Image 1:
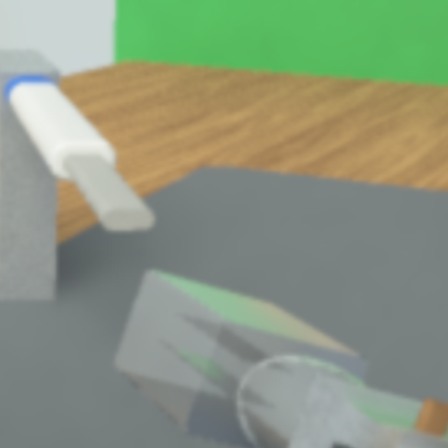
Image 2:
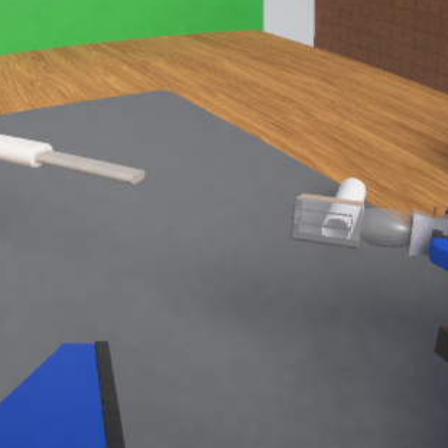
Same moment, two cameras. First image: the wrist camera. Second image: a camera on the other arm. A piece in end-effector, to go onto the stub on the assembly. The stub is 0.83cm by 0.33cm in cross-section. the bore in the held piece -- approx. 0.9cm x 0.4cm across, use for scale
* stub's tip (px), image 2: (138, 177)
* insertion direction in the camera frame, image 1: [-0.06, -0.26, 0.96]
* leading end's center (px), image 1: (194, 335)
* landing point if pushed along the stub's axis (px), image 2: (131, 175)
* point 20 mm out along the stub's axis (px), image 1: (155, 255)
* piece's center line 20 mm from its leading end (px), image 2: (364, 224)
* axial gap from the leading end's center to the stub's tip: 58 mm
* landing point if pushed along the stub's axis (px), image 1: (102, 206)
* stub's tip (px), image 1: (128, 219)
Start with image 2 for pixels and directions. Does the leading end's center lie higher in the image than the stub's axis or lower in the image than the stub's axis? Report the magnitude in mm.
0 mm
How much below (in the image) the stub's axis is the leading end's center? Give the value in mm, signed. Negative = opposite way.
0
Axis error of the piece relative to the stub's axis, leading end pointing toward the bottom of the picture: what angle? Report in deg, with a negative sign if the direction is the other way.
6
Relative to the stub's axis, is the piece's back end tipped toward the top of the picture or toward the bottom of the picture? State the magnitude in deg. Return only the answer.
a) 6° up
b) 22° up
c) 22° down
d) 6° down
a
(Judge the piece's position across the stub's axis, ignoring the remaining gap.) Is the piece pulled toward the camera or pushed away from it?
pulled
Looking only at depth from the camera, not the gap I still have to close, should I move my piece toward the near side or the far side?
Toward the far side.
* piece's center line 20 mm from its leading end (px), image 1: (283, 399)
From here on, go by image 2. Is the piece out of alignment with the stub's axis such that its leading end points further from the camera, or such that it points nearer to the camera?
nearer
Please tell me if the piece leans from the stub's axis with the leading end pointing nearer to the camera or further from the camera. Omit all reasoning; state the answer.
nearer
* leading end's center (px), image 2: (296, 215)
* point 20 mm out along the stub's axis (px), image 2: (189, 189)
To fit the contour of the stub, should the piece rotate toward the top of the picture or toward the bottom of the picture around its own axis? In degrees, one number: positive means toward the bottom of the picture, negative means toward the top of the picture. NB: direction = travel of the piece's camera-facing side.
19
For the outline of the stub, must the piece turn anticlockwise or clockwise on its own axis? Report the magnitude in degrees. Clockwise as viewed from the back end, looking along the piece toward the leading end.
anticlockwise, 19°
